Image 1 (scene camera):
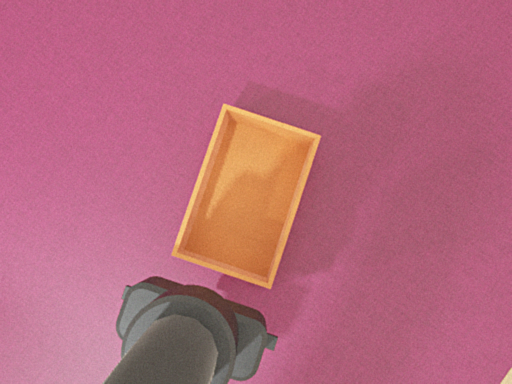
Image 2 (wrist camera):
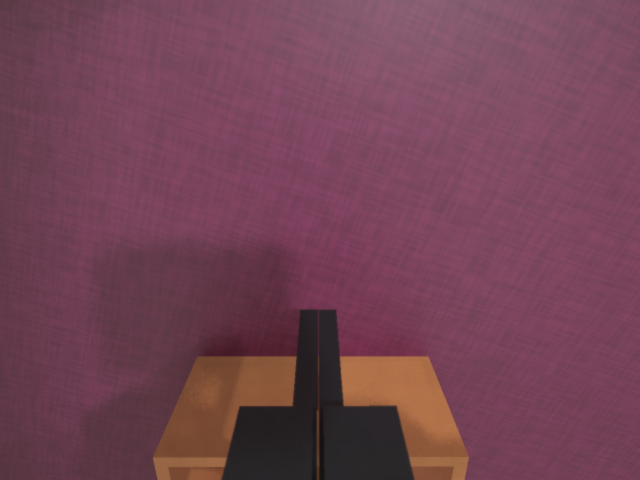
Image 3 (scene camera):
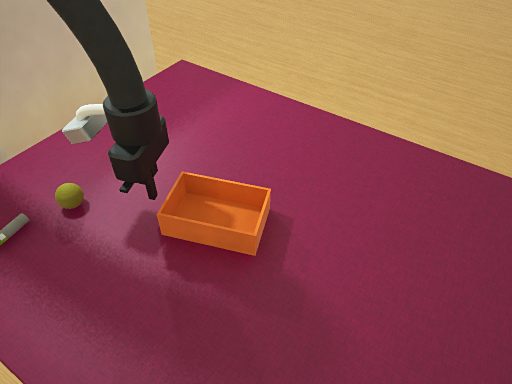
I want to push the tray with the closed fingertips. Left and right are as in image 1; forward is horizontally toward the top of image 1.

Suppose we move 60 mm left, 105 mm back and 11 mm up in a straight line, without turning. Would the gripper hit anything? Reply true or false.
false
